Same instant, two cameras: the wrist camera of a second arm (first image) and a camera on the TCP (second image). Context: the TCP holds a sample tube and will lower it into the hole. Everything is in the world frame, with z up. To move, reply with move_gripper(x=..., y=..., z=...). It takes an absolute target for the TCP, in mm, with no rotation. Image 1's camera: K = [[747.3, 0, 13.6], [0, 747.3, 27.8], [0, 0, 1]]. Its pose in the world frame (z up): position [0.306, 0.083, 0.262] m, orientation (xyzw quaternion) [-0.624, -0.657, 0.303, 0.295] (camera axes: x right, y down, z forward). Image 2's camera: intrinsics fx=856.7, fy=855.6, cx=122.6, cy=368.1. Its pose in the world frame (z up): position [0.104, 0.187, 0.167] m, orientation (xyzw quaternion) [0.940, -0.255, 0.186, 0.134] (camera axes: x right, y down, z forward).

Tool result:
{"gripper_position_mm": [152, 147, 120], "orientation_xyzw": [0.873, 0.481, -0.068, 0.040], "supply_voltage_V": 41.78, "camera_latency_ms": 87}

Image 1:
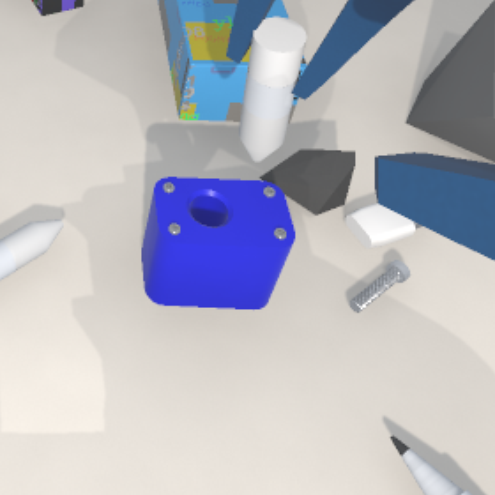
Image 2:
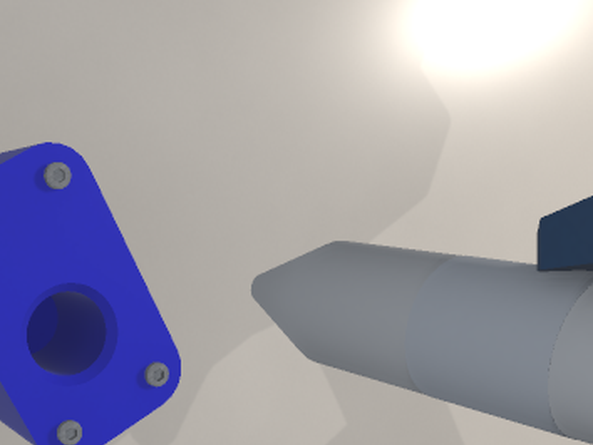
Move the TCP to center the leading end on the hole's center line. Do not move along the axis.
move_gripper(x=140, y=142, z=120)

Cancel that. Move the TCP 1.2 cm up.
move_gripper(x=152, y=147, z=132)
